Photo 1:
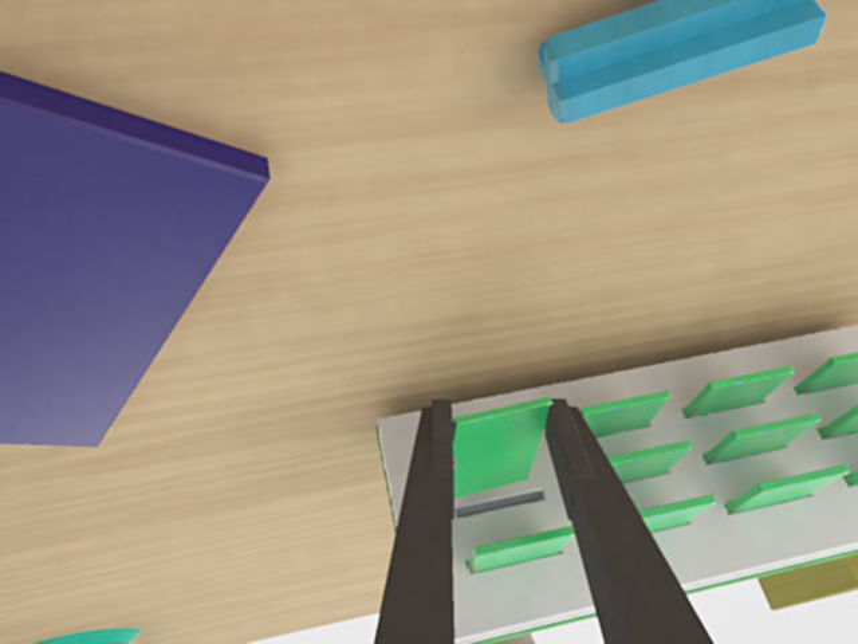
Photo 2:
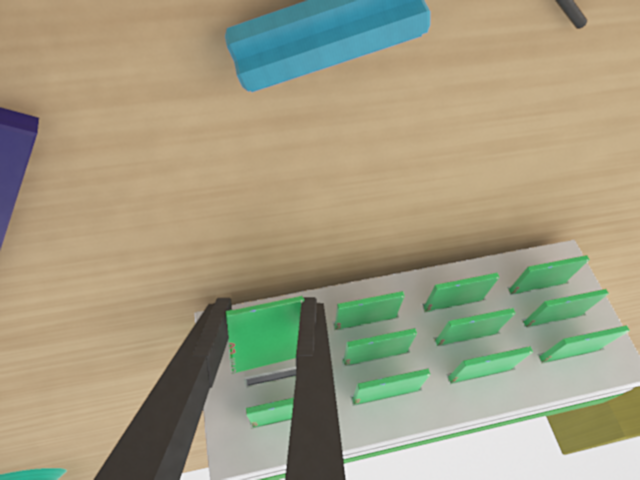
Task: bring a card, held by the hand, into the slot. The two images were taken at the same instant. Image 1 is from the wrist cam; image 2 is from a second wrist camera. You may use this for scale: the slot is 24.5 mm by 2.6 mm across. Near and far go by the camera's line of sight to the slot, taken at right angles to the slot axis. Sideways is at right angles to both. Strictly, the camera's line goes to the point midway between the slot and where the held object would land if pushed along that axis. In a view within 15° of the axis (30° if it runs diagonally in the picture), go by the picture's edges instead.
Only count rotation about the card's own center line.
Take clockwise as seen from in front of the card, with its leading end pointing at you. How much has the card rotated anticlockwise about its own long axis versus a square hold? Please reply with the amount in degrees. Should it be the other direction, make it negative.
-19
